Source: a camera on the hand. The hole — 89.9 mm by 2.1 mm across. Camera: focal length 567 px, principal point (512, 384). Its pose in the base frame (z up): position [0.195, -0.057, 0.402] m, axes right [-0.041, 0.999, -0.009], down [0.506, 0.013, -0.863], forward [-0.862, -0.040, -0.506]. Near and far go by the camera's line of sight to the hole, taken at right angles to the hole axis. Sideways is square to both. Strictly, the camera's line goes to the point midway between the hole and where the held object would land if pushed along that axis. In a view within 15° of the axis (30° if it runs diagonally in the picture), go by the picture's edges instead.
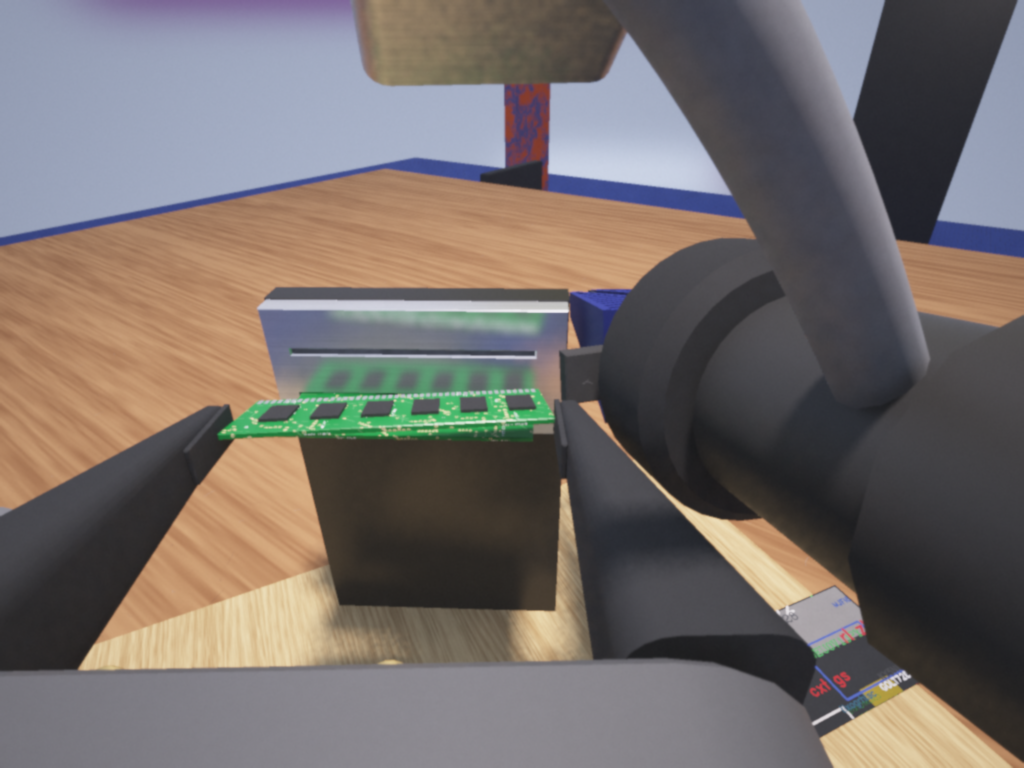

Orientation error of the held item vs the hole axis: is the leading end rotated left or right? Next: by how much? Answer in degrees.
1° left
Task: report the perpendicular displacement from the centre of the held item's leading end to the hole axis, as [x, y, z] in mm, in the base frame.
[0.0, -1.9, 1.3]
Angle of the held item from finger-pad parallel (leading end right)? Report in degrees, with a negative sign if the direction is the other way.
-5
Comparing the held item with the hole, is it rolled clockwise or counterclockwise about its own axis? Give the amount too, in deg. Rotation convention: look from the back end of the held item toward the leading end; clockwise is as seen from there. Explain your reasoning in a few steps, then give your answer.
Across its leading end, its midline runs from (265, 402) to (531, 391)
Matched to the hole, that would run from (265, 402) to (531, 391)
So it's rolled about 0°
Final answer: 0°
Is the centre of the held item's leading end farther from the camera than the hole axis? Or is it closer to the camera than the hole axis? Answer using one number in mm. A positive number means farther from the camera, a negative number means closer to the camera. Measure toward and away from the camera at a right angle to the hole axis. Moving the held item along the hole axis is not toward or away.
0.4
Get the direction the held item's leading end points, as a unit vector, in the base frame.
[-0.95, -0.14, -0.28]
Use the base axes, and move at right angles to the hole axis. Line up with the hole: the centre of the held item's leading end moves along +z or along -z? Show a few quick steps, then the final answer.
Move right ≈ -2.3 mm, along [0.00, 0.91, -0.42]
Move farther from the camera ≈ -0.4 mm, along [0.00, -0.42, -0.91]
z: -2.3 × -0.42 + -0.4 × -0.91 = 1.3 mm
Final answer: +z
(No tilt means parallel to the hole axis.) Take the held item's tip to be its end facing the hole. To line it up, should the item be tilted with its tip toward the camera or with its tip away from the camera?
Tilt it 18° with its tip toward the camera.
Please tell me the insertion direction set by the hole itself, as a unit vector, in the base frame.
[-1.00, 0.00, 0.00]
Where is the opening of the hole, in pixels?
(412, 353)
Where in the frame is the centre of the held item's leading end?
(401, 396)
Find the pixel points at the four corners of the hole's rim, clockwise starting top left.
(295, 349), (530, 351), (530, 357), (296, 354)
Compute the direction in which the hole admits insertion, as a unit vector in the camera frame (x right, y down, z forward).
[0.04, -0.51, 0.86]
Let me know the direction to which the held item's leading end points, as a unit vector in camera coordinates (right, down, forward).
[-0.10, -0.24, 0.96]
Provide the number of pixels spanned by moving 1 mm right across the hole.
2.8
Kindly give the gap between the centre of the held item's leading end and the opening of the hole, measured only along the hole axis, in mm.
28.1
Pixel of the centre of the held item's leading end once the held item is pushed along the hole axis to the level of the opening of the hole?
(417, 356)
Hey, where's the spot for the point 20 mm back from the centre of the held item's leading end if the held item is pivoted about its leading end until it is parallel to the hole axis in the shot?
(387, 432)
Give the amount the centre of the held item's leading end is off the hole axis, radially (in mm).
2.3
